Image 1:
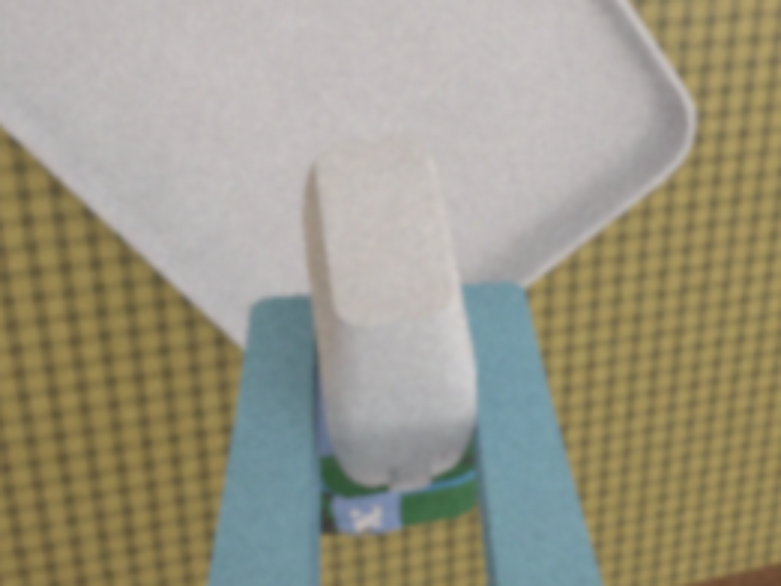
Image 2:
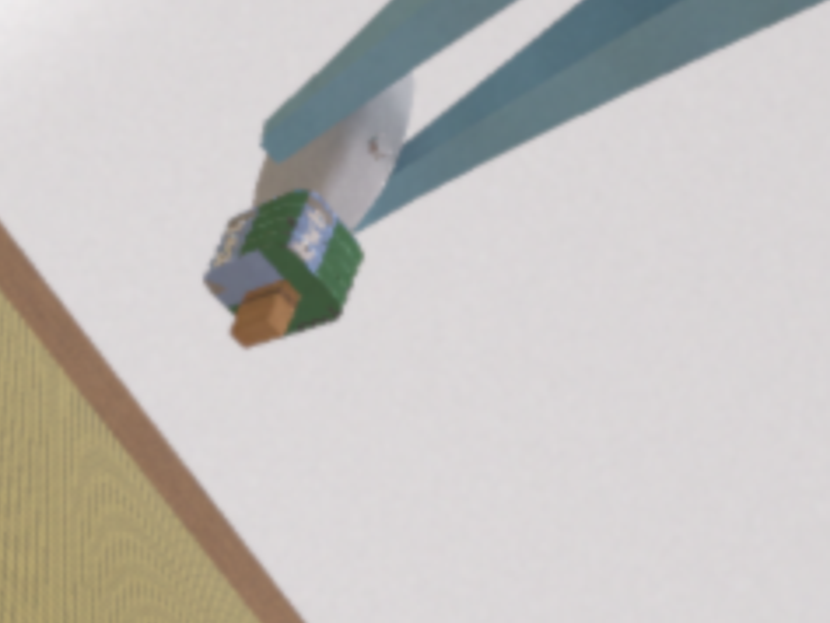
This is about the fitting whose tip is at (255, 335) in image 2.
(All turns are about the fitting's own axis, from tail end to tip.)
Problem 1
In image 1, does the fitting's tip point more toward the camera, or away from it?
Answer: Away
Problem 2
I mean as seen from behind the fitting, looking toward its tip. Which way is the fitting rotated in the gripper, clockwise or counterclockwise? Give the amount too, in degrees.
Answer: Counterclockwise, 6 deg
